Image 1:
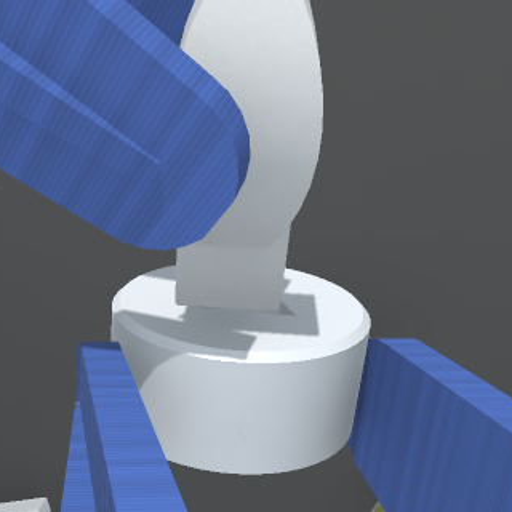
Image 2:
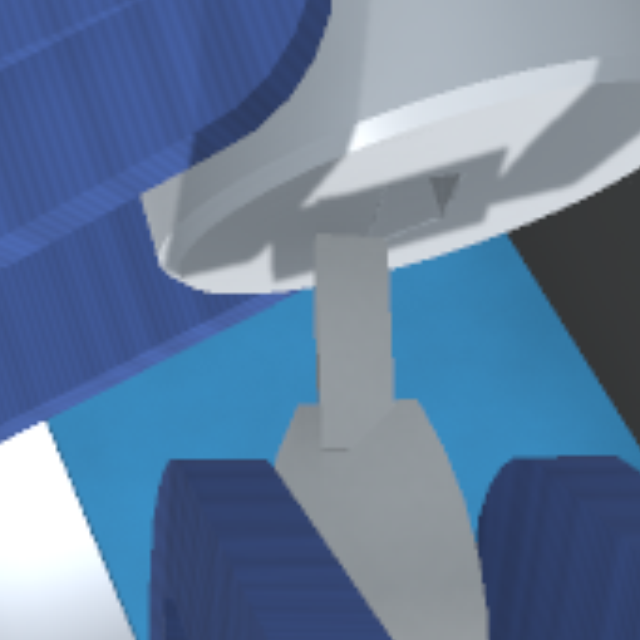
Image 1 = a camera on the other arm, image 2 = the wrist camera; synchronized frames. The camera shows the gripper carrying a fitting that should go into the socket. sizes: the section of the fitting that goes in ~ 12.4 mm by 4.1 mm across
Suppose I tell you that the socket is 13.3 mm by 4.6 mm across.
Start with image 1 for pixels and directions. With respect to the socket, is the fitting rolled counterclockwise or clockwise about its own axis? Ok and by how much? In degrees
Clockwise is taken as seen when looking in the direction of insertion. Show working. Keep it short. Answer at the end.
Across its tip, its midline runs from [180, 296] to [274, 301]
Matched to the socket, that would run from [181, 294] to [273, 302]
So it's rolled about 4° counterclockwise
Final answer: counterclockwise, 4°
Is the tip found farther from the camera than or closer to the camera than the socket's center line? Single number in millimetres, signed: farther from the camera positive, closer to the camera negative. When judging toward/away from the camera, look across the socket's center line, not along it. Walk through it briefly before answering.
Image 1: tip at [226, 298], socket at [245, 304]
Image 2: tip at [349, 258], socket at [414, 207]
Let g be the gap along the axis, d the offset away from image 1's camera, and s the offset to the right in image 1
s ≈ -2.3 mm
In image 1 it looks 0.5 mm out along the axis: 0.93 g + 0.37 d = 0.5
In image 2 it looks -4.4 mm across the axis (right is positive): 0.99 d - 0.16 s = -4.4
Solving: g = 2.5 mm, d = -4.8 mm
Final answer: -4.8
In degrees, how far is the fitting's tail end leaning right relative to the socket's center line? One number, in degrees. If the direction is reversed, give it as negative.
0
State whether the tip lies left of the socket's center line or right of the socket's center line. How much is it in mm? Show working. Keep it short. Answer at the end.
Tip at [226, 298], socket at [245, 304]
Gap along the axis ≈ 2.4 mm
Pushed straight in, it lands at [225, 317]
Its miss has a component of 18.5 px left
Scale that way ≈ 8.07 px/mm
Offset = 18.5 / 8.07 = 2.3 mm
Final answer: left, 2.3 mm
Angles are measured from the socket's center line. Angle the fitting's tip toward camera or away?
toward
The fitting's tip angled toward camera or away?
away
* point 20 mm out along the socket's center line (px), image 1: [261, 146]
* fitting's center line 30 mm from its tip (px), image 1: [247, 51]
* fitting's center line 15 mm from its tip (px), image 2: [359, 511]
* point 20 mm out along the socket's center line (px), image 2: [511, 527]
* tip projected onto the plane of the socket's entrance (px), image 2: [337, 219]
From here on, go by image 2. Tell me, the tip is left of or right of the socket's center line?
left
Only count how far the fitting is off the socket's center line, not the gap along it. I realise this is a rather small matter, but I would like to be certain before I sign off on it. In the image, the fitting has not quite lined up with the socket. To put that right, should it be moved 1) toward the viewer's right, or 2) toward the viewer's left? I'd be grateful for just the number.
1
